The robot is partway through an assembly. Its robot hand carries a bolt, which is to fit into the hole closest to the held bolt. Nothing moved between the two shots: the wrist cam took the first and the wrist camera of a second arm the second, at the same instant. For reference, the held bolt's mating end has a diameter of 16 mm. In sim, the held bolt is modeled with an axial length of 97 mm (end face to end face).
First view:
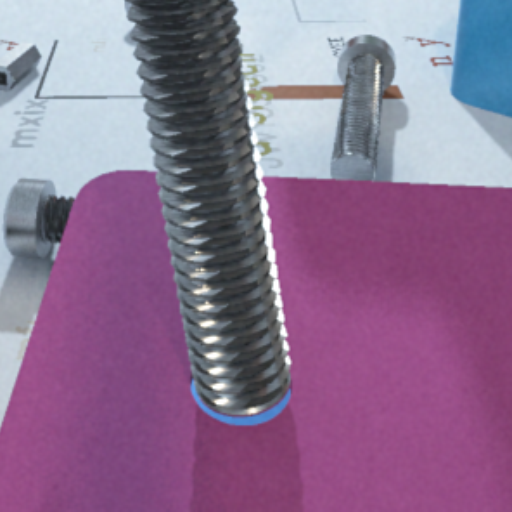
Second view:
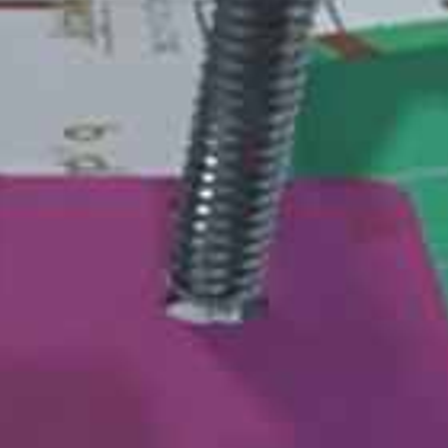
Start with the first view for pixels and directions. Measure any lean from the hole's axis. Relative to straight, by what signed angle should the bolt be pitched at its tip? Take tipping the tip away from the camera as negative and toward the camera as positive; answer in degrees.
-8°
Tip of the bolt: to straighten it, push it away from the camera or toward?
Away
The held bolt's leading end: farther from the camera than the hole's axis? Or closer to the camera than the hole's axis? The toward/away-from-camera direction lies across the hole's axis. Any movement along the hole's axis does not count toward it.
Closer
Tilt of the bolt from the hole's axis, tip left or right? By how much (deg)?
Right, 8°
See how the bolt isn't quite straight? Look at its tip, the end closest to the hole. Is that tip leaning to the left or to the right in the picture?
Right
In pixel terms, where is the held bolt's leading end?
[243, 384]
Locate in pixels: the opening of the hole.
[240, 381]
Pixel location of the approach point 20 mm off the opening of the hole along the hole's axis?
[241, 289]
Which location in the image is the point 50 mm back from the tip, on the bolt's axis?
[196, 99]
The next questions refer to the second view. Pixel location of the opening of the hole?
[215, 302]
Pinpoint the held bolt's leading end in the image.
[211, 285]
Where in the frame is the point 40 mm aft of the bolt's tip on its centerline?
[255, 58]
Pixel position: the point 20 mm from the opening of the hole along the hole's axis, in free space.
[216, 183]
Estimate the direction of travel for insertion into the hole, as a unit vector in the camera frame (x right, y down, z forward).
[-0.06, 0.95, 0.30]
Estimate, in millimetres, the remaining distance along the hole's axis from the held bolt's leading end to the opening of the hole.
2 mm
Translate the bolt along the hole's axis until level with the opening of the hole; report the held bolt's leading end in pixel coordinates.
[211, 297]
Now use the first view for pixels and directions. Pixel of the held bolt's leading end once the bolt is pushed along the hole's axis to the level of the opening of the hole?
[243, 393]
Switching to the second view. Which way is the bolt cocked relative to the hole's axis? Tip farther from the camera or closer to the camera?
Farther
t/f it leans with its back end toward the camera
true
